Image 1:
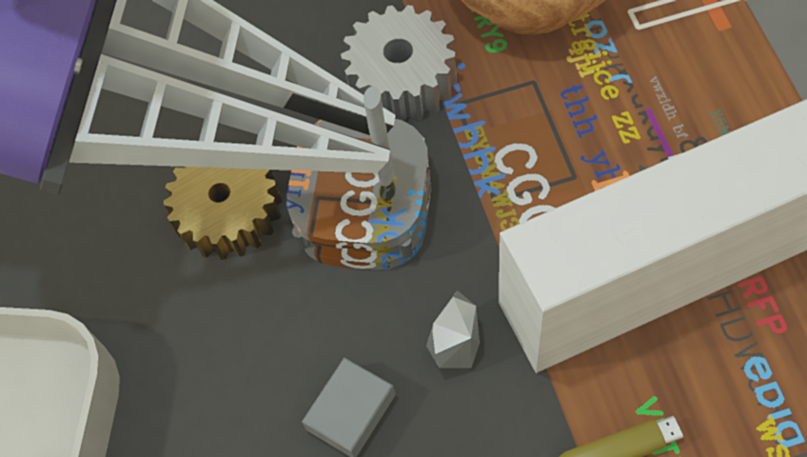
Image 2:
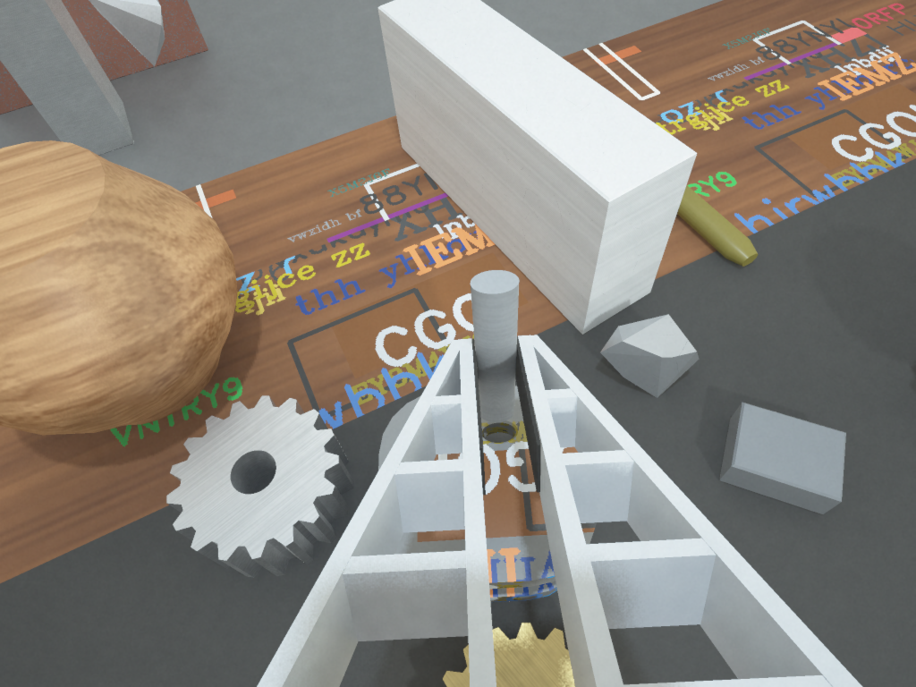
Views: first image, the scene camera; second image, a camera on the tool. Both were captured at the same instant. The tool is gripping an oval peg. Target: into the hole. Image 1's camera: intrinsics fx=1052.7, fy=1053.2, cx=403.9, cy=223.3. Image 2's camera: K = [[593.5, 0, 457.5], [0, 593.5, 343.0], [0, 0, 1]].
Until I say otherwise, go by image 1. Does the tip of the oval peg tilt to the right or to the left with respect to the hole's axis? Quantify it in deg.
0 degrees
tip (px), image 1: (386, 175)
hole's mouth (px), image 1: (387, 190)
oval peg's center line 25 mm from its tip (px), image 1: (379, 140)
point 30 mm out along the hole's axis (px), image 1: (379, 149)
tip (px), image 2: (496, 412)
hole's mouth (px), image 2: (498, 431)
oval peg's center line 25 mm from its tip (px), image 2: (496, 360)
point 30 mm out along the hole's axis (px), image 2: (498, 375)
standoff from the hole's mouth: 10 mm
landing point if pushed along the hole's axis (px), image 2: (497, 430)
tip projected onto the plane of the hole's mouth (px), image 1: (388, 189)
